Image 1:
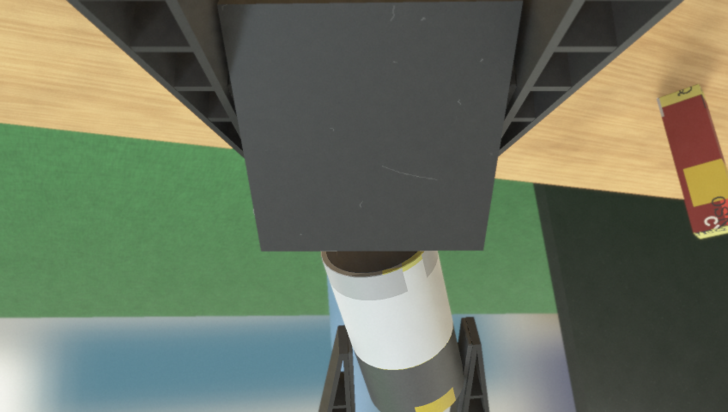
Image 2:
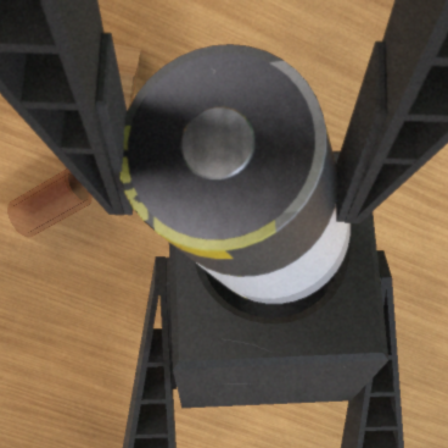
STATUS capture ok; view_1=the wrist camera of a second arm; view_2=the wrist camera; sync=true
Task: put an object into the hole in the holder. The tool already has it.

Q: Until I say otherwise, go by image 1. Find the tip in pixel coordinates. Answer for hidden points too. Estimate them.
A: (375, 238)
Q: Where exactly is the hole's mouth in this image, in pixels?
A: (373, 179)
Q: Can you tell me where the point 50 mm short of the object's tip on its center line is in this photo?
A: (409, 358)
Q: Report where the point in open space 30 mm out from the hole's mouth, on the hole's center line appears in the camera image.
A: (374, 258)
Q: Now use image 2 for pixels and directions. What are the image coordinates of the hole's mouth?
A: (271, 248)
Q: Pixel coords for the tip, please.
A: (275, 230)
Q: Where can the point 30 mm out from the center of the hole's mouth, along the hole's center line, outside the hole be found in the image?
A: (280, 200)
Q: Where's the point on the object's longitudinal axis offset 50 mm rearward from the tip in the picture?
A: (232, 165)
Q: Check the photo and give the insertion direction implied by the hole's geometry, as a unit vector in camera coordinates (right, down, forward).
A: [0.00, 0.29, 0.96]
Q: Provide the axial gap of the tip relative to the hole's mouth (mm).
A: 19 mm
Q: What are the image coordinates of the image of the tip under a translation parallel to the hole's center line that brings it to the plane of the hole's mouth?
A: (270, 258)
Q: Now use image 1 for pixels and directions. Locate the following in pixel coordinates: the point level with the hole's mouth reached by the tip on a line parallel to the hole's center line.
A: (375, 186)
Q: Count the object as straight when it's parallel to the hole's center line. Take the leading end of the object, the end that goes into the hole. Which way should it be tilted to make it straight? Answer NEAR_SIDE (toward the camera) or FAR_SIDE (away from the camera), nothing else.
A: NEAR_SIDE
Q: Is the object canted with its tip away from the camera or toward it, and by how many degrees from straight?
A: Tip away from the camera, 8°
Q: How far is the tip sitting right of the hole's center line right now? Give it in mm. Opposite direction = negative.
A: 0
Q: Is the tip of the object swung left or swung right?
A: It's swung left.
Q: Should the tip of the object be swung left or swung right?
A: It should be swung right.
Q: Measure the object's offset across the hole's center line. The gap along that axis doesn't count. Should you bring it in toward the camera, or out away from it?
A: Out away from it
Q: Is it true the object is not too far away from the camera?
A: Yes
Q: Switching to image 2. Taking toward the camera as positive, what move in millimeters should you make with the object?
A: -3 mm
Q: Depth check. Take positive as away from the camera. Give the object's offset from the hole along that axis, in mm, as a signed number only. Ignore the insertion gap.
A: -3
